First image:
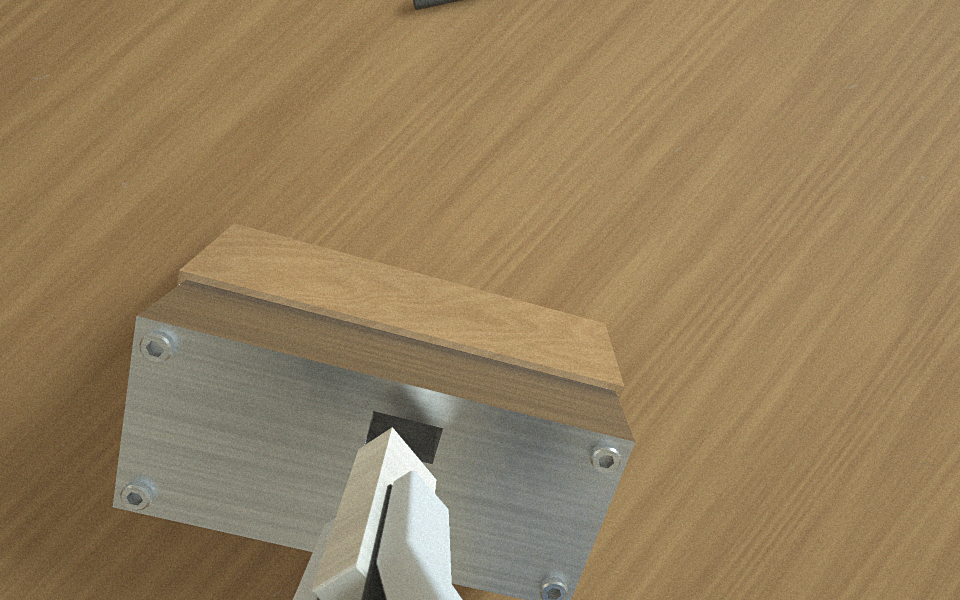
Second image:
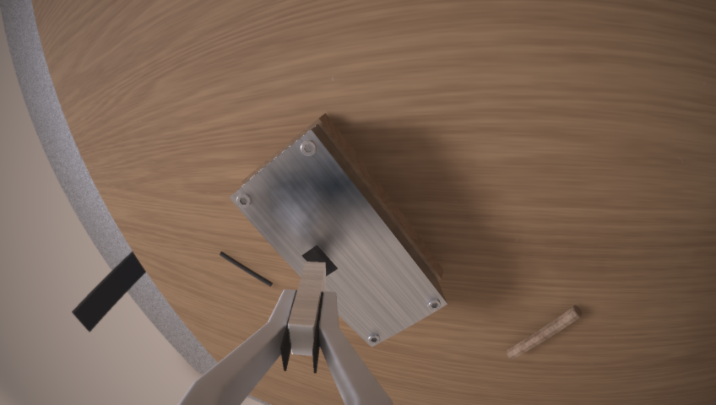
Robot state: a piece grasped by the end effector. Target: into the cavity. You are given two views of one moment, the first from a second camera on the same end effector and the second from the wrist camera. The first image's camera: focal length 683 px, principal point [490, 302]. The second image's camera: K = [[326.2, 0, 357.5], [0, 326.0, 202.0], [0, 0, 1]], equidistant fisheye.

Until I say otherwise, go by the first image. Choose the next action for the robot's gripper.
Roll the piece 39° counterclockwise, as seen from its rear end. Shift the piece 0.8 mm to the far side. Then slide it straight in.

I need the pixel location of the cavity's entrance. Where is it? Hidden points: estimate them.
[403, 438]

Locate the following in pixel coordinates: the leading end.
[398, 463]

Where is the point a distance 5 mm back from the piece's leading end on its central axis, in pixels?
[395, 476]

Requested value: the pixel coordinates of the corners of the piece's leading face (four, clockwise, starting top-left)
[361, 448], [392, 428], [433, 478], [403, 497]

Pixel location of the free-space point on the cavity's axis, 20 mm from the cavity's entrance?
[392, 489]

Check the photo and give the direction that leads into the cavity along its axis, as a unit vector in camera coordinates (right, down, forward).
[-0.01, -0.33, 0.94]

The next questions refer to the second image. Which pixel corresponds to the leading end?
[316, 275]

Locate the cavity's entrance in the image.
[319, 262]

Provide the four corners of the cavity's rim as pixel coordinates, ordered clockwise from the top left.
[301, 255], [317, 244], [338, 268], [322, 278]

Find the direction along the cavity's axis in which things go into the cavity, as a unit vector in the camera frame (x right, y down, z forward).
[-0.01, -0.33, 0.94]

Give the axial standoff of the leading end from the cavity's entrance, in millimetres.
11.7 mm

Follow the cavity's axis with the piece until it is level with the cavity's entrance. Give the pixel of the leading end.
[318, 263]

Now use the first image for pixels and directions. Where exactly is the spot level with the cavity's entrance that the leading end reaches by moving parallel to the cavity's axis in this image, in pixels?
[404, 434]

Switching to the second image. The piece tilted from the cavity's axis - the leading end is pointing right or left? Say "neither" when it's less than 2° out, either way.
neither

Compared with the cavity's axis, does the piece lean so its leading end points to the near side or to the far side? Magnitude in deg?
near side, 1°
